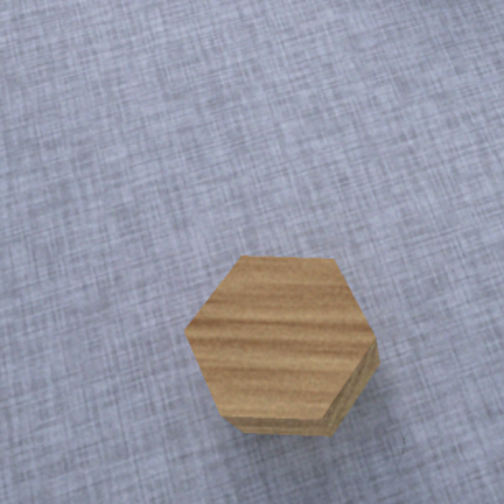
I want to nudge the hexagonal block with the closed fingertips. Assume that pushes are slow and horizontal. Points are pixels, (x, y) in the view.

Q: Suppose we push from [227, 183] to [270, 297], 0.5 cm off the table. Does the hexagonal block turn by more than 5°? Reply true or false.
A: false
